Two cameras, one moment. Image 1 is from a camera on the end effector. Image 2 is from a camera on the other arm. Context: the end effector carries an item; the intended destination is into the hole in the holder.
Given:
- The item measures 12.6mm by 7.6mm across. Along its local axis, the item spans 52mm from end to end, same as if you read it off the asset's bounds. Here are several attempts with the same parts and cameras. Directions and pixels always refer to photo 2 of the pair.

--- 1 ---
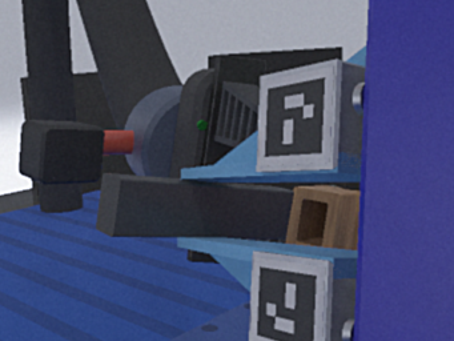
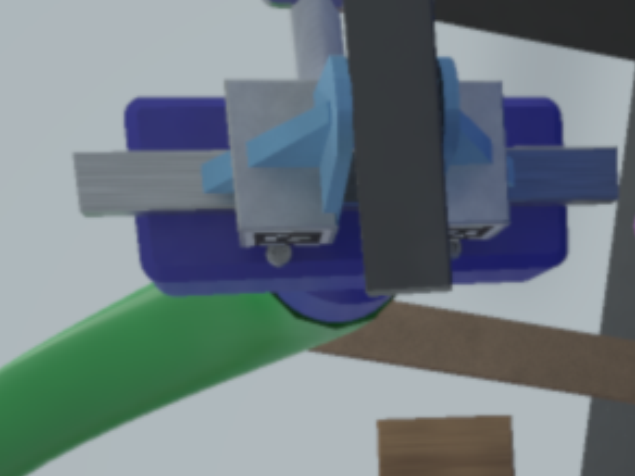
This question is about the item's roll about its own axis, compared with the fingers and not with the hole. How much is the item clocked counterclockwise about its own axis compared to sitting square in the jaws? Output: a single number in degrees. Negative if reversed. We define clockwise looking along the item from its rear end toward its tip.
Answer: -10

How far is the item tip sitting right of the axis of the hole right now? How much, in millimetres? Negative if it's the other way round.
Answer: -4.0

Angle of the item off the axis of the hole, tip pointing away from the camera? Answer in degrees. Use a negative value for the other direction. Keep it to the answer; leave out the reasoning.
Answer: +16

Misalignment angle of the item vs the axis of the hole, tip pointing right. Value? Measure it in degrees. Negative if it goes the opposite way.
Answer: +2
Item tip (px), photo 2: [410, 291]

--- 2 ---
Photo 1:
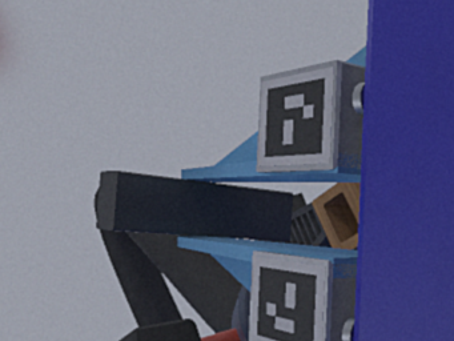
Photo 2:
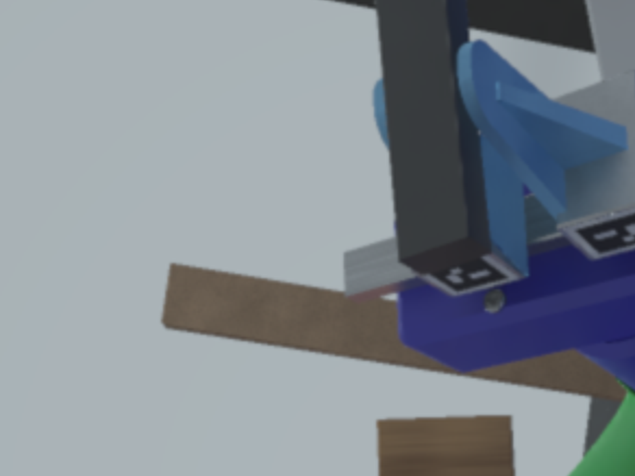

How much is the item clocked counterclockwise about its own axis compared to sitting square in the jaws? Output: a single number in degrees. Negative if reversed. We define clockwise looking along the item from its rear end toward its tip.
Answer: 0

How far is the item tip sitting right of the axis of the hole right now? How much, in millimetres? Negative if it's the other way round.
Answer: +1.4

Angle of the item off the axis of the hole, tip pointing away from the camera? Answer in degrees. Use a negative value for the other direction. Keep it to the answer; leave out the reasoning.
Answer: 0

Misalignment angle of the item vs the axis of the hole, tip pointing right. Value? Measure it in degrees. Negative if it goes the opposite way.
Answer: +3
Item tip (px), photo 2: [445, 257]

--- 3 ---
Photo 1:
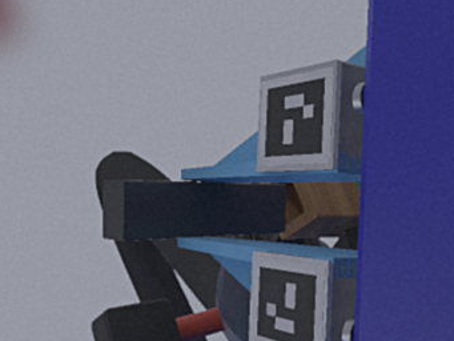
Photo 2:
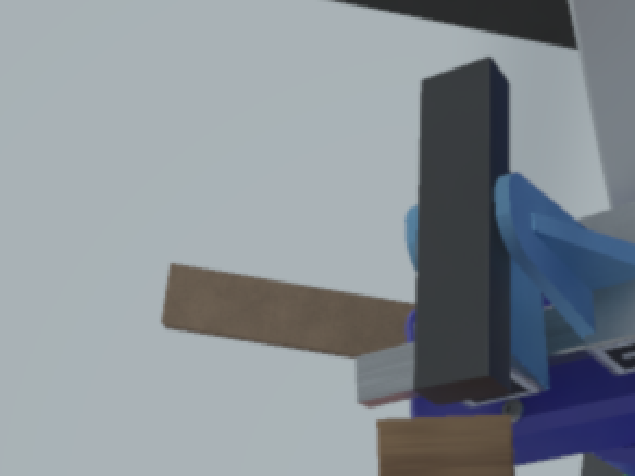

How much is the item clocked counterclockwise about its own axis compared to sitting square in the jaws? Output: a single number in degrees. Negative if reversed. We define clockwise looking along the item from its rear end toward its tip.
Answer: 0

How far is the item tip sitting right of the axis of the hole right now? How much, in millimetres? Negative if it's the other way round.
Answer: +2.9

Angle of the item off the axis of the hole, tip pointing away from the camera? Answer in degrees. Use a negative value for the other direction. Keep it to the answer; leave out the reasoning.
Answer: -5

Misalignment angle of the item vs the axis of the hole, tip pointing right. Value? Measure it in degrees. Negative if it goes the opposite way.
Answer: -3
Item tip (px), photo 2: [462, 391]

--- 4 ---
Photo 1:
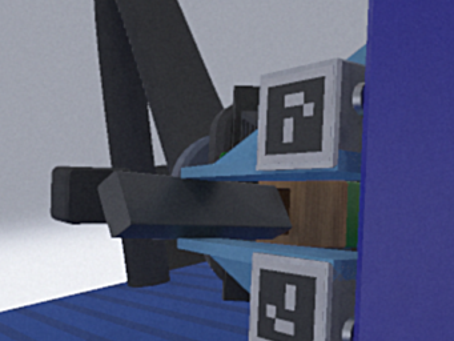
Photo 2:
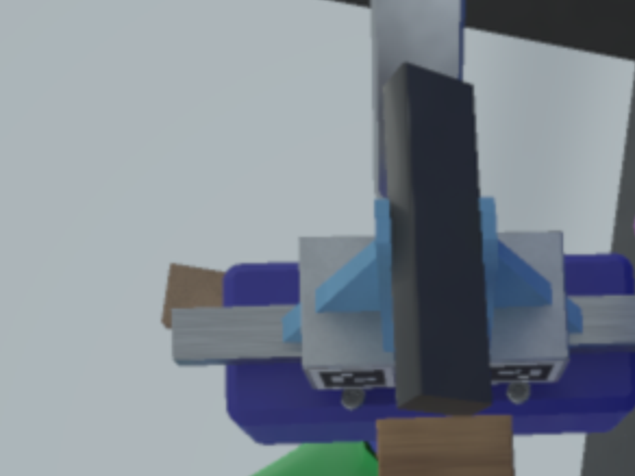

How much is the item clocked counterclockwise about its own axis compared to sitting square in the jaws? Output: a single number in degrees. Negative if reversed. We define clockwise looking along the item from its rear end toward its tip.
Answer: +29

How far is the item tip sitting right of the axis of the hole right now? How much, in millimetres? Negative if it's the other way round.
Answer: +0.3

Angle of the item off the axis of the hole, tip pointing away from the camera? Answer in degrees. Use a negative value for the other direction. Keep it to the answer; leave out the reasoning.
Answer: -1

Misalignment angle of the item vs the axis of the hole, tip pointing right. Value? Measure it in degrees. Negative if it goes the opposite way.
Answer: 0
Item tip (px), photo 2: [444, 406]
